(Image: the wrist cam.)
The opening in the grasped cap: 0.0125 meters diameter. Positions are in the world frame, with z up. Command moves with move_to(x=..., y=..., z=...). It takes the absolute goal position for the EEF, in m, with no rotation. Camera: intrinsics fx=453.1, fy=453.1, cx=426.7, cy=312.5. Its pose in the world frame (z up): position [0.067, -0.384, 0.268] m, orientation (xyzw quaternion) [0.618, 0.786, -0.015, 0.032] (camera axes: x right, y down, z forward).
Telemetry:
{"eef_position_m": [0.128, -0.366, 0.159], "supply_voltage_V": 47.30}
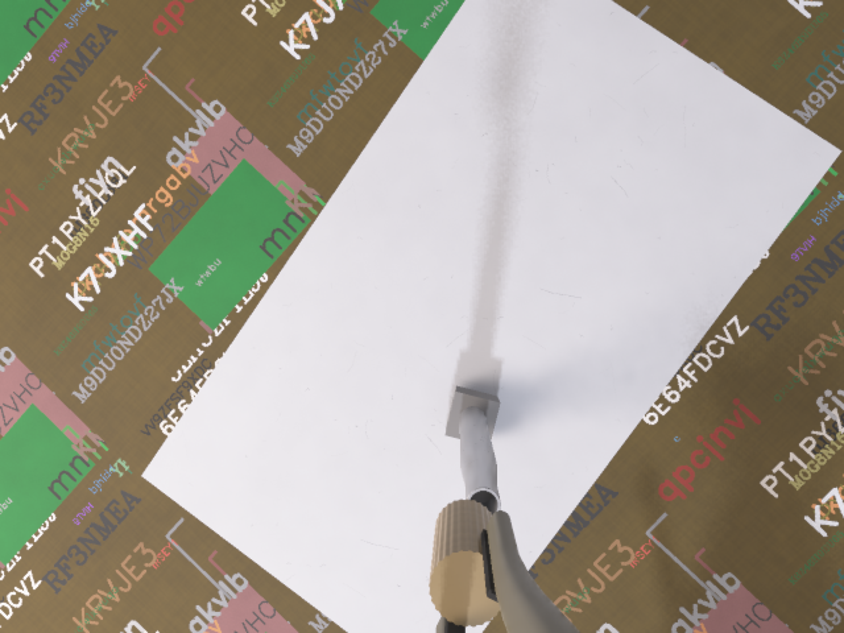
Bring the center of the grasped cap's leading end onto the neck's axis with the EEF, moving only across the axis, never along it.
move_to(x=0.126, y=-0.360, z=0.159)

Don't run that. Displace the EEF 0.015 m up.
move_to(x=0.128, y=-0.366, z=0.174)
